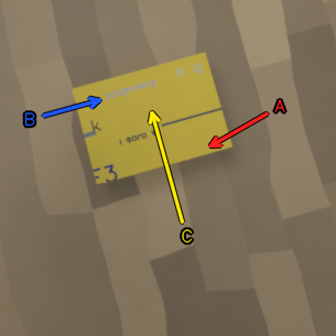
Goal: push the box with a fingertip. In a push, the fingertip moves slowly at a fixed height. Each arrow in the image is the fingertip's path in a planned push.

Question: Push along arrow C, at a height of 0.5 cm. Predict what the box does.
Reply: It slides along with almost no turn.
